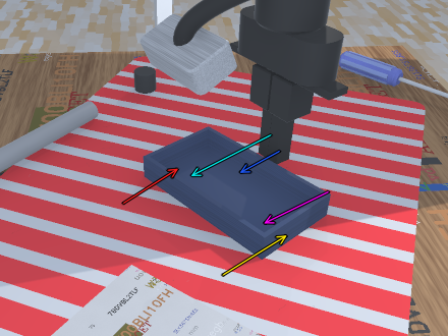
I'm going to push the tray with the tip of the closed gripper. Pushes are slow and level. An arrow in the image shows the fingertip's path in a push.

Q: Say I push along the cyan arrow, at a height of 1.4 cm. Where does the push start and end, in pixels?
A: From (270, 135) to (192, 175)

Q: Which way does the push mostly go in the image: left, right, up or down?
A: left

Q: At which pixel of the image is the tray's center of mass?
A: (231, 188)

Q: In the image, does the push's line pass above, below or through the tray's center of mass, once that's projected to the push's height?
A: Above it

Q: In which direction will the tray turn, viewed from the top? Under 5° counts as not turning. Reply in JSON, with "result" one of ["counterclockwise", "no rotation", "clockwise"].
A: {"result": "counterclockwise"}
